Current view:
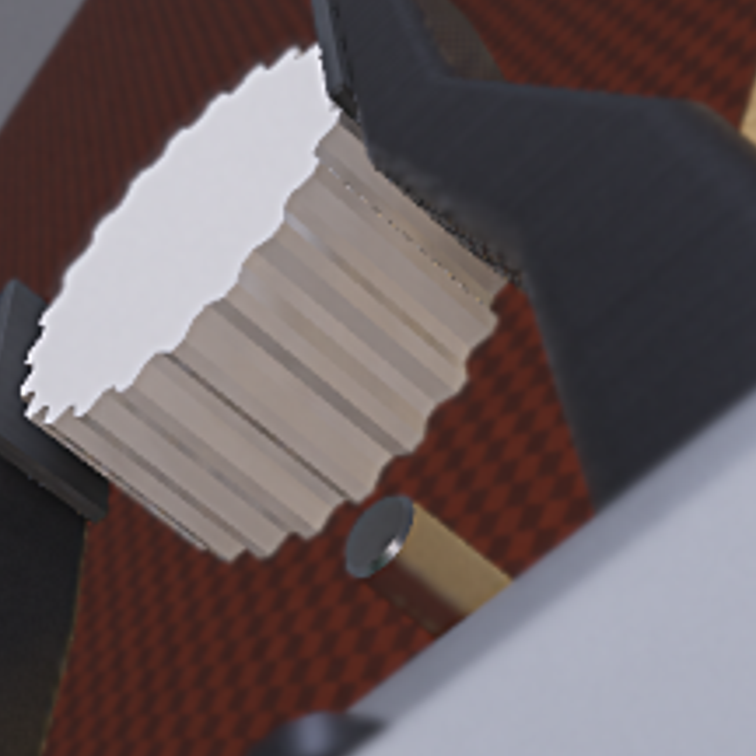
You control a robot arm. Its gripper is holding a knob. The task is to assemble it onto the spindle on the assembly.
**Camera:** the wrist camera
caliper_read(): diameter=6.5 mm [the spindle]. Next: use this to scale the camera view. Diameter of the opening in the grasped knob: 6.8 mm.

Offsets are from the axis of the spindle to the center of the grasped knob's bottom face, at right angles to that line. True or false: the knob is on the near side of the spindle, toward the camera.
False

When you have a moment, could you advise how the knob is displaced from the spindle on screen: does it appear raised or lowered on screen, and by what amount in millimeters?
Raised, 7.5 mm

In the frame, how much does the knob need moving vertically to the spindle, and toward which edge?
7.5 mm, toward the bottom edge
